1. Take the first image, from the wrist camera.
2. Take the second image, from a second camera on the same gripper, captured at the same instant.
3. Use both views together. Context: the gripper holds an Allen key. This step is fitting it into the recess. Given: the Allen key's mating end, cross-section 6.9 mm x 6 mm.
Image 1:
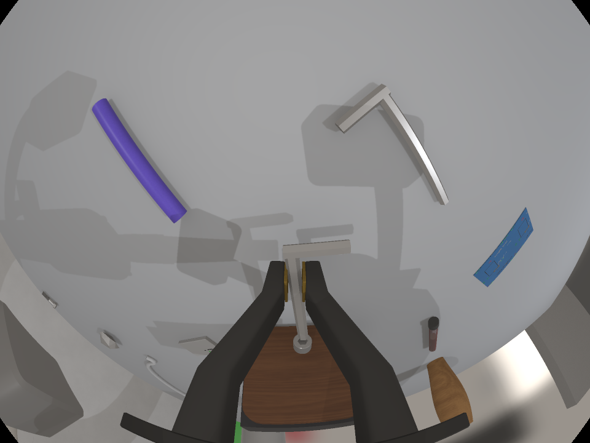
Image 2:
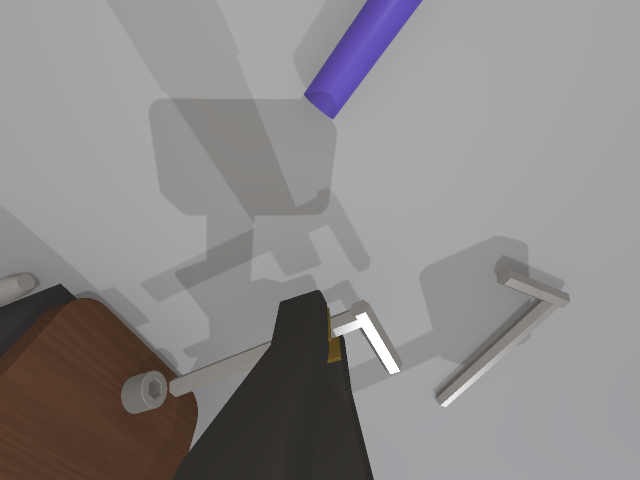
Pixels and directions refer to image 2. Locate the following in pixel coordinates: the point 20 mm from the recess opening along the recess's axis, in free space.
(200, 375)
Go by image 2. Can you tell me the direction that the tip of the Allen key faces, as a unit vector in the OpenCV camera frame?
[-0.88, 0.40, 0.23]
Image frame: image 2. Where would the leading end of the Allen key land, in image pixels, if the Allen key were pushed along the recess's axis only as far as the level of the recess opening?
(153, 393)
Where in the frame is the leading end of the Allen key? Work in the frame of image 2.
(174, 387)
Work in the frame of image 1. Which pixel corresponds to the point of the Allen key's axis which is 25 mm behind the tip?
(300, 317)
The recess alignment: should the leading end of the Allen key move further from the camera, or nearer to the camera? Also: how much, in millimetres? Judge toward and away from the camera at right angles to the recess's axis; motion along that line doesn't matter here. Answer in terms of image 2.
further, 1.5 mm
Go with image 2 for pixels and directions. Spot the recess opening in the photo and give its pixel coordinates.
(155, 388)
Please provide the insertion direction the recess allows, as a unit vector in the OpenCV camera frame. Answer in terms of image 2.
[-0.93, 0.33, 0.19]
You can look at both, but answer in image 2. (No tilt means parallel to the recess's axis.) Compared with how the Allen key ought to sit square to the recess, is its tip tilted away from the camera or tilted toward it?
Away from the camera
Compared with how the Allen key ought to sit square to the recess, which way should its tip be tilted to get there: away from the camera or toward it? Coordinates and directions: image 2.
Toward it
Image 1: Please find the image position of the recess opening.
(302, 340)
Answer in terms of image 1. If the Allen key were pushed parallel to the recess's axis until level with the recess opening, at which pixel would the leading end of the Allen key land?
(302, 343)
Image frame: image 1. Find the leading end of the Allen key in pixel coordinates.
(303, 336)
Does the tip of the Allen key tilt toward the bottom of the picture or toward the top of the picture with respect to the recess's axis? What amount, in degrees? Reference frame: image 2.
down, 4.0 degrees
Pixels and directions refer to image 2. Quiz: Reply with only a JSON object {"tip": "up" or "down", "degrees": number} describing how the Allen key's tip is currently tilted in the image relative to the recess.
{"tip": "down", "degrees": 4.0}
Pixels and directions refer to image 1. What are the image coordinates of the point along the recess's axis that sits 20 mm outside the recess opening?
(303, 326)
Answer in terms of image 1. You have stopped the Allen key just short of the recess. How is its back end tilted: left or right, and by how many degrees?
Left, 5.6°
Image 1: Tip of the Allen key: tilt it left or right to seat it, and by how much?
Left by 5.6°
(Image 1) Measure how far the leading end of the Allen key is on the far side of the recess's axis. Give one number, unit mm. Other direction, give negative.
-2.2
